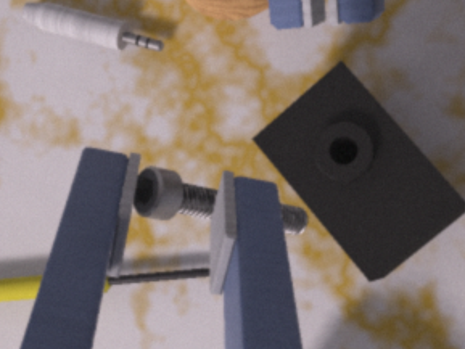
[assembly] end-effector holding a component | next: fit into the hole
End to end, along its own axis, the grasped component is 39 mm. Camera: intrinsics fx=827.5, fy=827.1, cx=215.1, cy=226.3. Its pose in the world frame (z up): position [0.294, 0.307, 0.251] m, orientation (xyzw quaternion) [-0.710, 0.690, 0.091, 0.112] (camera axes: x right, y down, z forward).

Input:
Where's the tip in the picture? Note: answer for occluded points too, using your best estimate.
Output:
[298, 221]

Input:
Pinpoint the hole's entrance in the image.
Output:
[343, 150]

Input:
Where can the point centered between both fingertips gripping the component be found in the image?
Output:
[176, 189]

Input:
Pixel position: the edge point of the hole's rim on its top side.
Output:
[343, 136]

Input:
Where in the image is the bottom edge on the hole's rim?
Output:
[343, 164]

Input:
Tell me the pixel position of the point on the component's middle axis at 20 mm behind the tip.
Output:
[226, 207]

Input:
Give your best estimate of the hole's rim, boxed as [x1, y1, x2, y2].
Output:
[329, 136, 357, 164]

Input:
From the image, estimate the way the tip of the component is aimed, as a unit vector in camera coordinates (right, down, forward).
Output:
[0.76, 0.13, 0.63]

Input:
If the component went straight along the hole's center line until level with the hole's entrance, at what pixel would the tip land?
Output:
[325, 227]

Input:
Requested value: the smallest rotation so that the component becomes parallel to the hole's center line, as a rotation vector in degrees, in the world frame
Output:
[34, -6, 0]

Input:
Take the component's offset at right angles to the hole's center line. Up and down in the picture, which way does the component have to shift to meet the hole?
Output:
Up

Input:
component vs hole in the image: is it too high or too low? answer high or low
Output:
low

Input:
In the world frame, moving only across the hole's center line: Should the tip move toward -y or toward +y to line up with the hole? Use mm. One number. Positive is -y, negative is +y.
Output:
+4

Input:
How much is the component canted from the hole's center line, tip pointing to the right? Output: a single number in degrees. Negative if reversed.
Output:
+33.4

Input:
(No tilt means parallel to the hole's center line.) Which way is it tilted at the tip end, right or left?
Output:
right

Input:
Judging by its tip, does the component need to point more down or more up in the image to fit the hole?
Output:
up

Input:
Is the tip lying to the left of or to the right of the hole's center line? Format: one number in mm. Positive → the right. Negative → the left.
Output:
-4

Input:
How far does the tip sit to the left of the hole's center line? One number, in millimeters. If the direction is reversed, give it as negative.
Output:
+4

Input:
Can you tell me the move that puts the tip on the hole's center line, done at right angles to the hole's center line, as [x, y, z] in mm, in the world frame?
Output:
[19.2, -3.9, 0.0]

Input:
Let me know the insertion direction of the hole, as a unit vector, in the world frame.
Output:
[0.00, 0.00, -1.00]

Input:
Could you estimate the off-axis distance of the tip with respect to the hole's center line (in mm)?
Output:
20
